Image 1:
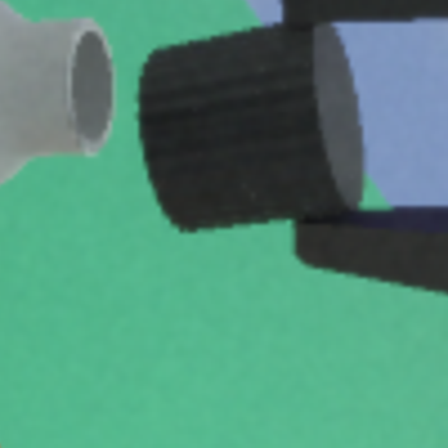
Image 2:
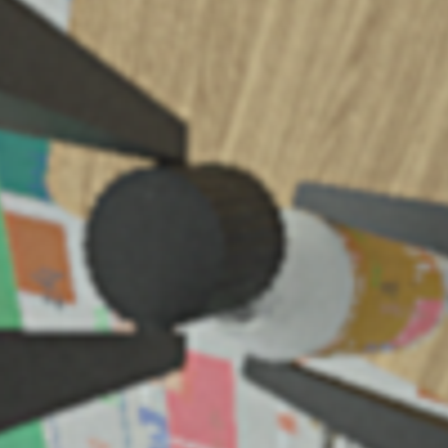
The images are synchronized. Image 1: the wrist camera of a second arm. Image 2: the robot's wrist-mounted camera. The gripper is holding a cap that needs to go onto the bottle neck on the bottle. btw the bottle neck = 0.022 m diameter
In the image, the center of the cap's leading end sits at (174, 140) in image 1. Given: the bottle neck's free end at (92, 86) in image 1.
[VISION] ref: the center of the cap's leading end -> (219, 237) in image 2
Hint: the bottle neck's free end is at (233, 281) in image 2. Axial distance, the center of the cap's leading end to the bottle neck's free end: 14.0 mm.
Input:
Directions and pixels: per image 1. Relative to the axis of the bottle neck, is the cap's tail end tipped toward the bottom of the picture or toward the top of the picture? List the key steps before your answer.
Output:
Leading end at (174, 140)
20 mm back along its center line: (304, 118)
If it were straight, that would be at (307, 137)
The difference has a component of 19.7 px toward the top of the picture
At about 6.89 px/mm, that's 19.7 / 6.89 = 2.9 mm
Its tail end leans asin(2.9 / 20) = 8° that way, so its leading end points toward the bottom of the picture
Final answer: Up
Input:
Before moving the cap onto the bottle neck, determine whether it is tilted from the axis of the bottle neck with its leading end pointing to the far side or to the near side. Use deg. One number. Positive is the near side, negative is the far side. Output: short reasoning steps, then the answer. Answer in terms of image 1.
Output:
If it were straight, the cap would be seen about 73° from end-on
It's seen about 70° from end-on
Its tail end leans 73 - 70 = 3° to the near side, so its leading end points to the far side
Final answer: -3
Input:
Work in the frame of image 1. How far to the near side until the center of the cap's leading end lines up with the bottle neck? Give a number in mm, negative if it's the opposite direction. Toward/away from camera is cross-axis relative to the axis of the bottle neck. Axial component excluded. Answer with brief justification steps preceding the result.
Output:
Image 1: leading end at (174, 140), bottle neck at (92, 86)
Image 2: leading end at (219, 237), bottle neck at (233, 281)
Let g be the gap along the axis, d the offset away from image 1's camera, and s the offset downward in image 1
s ≈ 8.8 mm
In image 1 it looks 12.2 mm out along the axis: 0.93 g + 0.35 d - 0.01 s = 12.2
In image 2 it looks 3.2 mm out along the axis: 0.47 g + 0.87 d - 0.16 s = 3.2
Solving: g = 14.1 mm, d = -2.3 mm
Final answer: -2.3
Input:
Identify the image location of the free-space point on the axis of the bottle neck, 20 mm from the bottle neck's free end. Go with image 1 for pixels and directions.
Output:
(215, 81)
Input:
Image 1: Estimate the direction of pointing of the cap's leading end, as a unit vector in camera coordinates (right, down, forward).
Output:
[-0.86, 0.14, 0.48]
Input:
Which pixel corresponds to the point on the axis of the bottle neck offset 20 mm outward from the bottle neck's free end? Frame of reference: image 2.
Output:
(183, 278)
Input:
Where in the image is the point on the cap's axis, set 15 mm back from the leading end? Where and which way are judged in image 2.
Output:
(180, 244)
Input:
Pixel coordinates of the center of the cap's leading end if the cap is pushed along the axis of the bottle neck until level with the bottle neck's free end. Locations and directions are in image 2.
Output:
(253, 242)
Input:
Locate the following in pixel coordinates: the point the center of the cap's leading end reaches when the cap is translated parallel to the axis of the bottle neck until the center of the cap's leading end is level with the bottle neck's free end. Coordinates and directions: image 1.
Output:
(89, 141)
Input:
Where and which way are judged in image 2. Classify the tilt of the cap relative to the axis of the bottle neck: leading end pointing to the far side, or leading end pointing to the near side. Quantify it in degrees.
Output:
Far side, 2°
